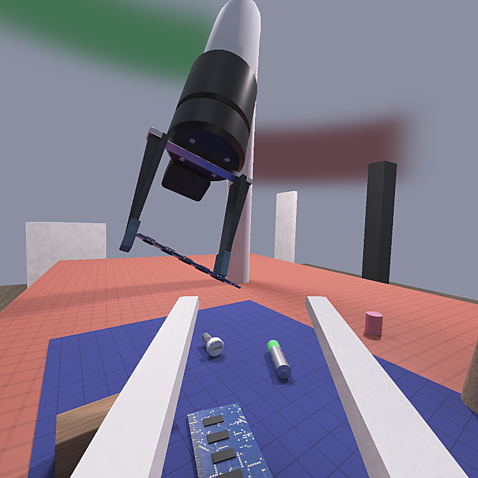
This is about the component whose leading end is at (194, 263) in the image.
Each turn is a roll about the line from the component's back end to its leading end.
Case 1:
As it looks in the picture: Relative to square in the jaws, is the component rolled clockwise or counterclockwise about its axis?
Clockwise

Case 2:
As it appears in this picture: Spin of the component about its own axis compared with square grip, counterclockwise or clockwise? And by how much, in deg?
Clockwise, 10°
